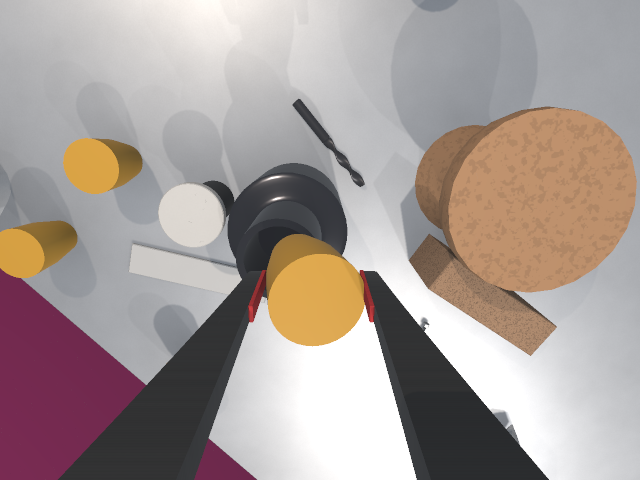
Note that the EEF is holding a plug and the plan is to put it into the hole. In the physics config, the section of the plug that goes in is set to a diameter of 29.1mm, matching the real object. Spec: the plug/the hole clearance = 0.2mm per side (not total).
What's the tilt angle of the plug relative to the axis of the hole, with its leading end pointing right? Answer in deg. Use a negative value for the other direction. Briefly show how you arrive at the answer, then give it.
Leading end at x=297, y=260
30 mm back along its center line: x=311, y=287
If it were straight, that would be at x=292, y=288
The difference has a component of 17.9 px right
At about 2.99 px/mm, that's 17.9 / 2.99 = 6.0 mm
Its back end leans asin(6.0 / 30) = 12° that way, so its leading end points left
Answer: -12
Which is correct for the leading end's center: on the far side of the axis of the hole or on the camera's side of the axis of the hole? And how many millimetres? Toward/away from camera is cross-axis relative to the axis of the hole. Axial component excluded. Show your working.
Leading end at x=297, y=260, hole at x=278, y=260
Gap along the axis ≈ 4.2 mm
Pushed straight in, it lands at x=298, y=256
Its miss has a component of 8.1 px towards the camera
Scale that way ≈ 2.27 px/mm
Offset = 8.1 / 2.27 = 3.6 mm
Answer: Camera's side, 3.6 mm
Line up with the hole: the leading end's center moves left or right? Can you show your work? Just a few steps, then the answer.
Leading end at x=297, y=260, hole at x=278, y=260
Gap along the axis ≈ 4.2 mm
Pushed straight in, it lands at x=298, y=256
Its miss has a component of 17.7 px right
Scale that way ≈ 2.4 px/mm
Offset = 17.7 / 2.4 = 7.4 mm
Answer: Left
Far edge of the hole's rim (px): x=271, y=292
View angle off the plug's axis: 20 deg
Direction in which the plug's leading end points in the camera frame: [-0.21, -0.27, 0.94]
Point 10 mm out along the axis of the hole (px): x=276, y=268
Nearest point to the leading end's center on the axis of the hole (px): x=277, y=263
